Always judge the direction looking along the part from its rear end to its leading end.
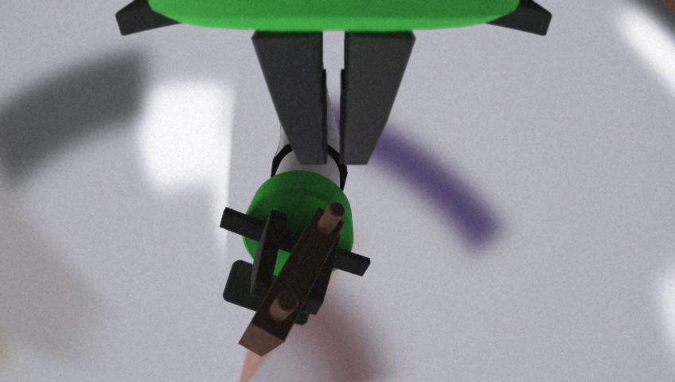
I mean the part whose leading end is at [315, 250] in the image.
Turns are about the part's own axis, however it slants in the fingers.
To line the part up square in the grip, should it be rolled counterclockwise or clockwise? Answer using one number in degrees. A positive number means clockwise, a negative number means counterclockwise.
13.1
